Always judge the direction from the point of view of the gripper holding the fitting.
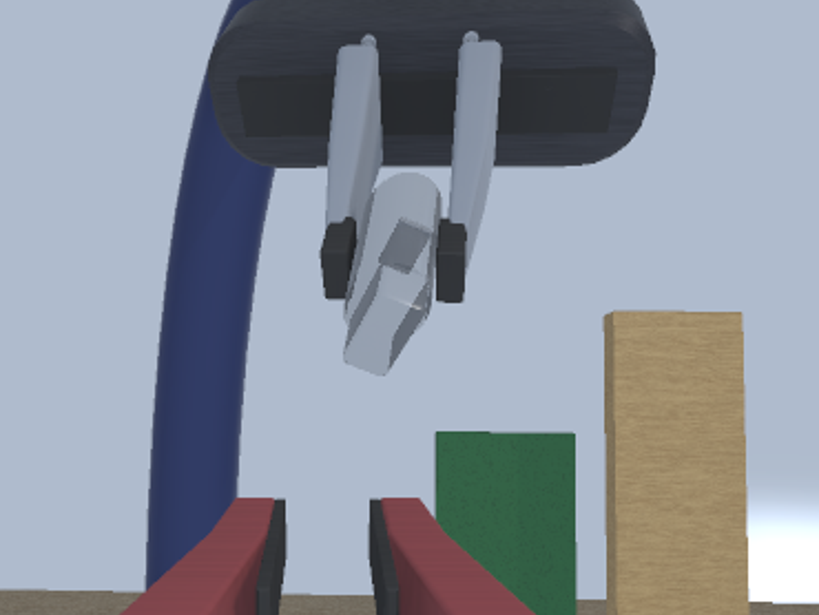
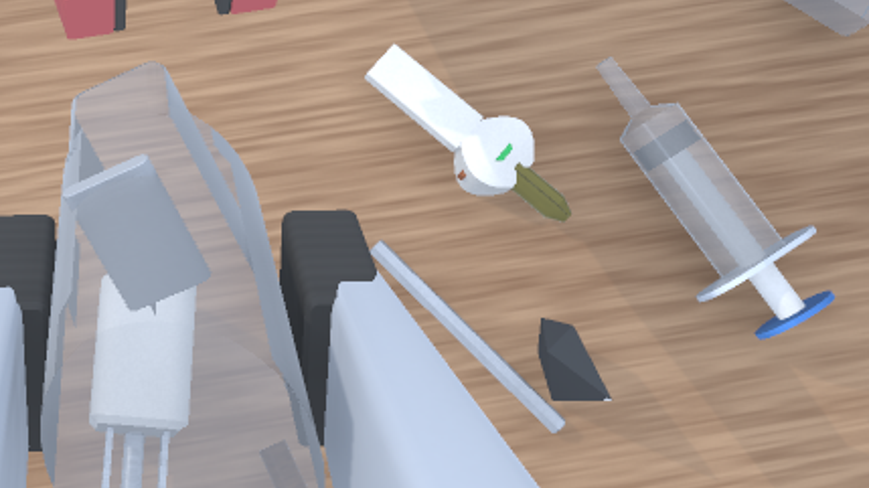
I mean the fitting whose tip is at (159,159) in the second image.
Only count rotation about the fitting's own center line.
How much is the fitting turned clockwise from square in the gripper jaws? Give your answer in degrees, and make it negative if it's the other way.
-26
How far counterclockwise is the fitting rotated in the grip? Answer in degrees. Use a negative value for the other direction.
26
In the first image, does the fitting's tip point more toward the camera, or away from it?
Toward
